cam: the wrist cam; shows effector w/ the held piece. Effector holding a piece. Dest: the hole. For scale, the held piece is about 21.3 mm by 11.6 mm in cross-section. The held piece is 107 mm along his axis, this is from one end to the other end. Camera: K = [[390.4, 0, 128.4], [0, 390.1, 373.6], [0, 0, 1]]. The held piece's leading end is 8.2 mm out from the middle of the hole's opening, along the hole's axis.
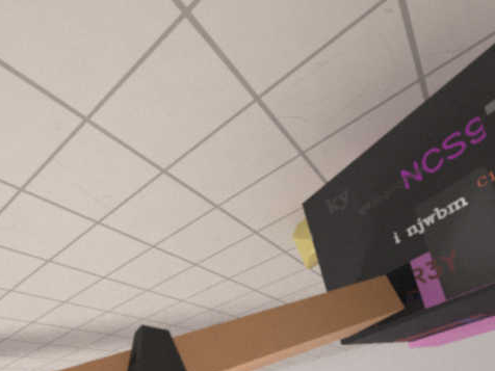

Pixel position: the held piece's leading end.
(366, 307)

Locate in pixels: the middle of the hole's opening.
(382, 294)

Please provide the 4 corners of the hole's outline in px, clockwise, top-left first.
(349, 292), (409, 262), (421, 297), (358, 323)

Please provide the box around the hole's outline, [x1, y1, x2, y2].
[349, 262, 421, 323]

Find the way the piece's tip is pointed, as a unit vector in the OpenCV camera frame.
[0.89, -0.28, 0.36]

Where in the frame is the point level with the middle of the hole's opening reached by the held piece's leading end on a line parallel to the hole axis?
(382, 307)

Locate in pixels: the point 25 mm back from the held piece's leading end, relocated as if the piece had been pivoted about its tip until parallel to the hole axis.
(310, 307)

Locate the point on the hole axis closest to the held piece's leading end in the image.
(365, 294)

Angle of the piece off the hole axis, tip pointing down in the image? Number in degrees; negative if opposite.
-13

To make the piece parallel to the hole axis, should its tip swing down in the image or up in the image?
Down

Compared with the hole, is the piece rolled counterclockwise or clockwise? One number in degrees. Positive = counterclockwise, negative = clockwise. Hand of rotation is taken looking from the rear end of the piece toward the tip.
5

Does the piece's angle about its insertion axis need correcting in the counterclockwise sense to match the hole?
No.

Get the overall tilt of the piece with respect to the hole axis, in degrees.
13
